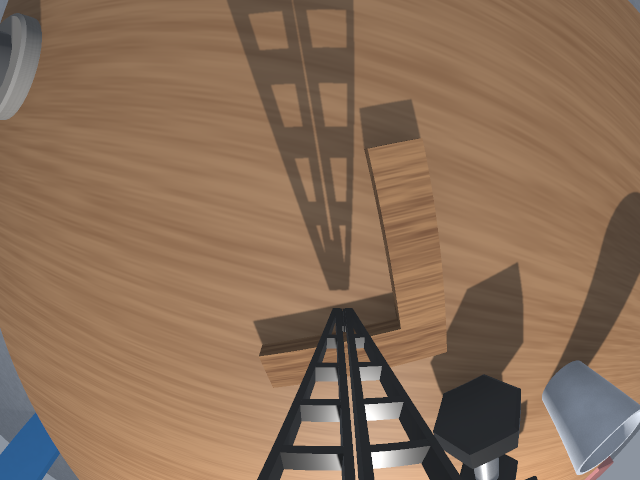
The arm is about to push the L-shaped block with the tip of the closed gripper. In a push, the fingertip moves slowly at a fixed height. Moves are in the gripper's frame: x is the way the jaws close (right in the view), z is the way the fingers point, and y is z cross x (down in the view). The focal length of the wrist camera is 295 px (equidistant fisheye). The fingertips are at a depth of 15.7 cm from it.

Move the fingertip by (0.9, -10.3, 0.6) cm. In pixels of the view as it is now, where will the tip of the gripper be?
(365, 111)

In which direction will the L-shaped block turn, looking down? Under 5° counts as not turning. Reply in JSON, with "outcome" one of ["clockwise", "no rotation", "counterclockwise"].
{"outcome": "no rotation"}

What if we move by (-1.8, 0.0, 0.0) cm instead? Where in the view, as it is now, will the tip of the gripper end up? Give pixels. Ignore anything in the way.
(309, 311)
